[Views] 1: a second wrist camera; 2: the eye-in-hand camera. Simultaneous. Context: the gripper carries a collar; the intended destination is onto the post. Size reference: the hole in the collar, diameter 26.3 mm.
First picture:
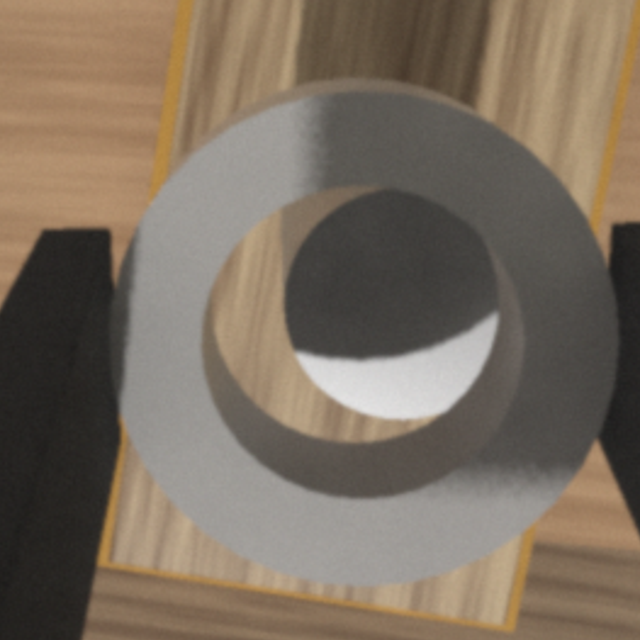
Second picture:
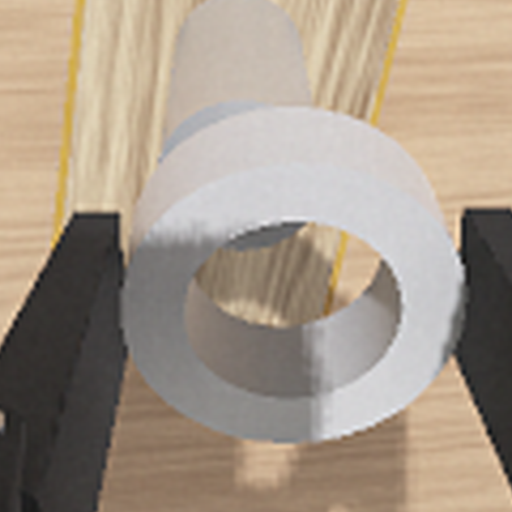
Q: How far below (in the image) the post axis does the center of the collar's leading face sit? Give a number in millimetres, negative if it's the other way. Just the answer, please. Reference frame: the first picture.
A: -4

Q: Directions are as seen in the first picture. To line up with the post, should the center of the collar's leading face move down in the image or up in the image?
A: down

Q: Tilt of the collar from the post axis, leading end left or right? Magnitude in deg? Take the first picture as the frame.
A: right, 1°

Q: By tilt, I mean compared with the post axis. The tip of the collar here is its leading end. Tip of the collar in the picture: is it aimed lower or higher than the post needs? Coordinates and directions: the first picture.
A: lower
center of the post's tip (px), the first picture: (403, 304)
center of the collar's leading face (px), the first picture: (354, 304)
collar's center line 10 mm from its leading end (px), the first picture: (359, 330)
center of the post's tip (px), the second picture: (241, 178)
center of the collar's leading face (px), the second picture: (284, 247)
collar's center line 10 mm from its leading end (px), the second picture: (289, 290)
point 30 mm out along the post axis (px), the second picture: (244, 293)
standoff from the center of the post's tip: 13 mm
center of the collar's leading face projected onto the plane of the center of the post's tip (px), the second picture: (280, 200)
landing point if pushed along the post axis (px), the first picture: (347, 269)

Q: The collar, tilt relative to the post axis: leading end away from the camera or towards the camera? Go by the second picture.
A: towards

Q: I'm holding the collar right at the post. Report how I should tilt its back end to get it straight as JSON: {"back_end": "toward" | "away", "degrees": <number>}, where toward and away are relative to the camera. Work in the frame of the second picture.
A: {"back_end": "toward", "degrees": 2}
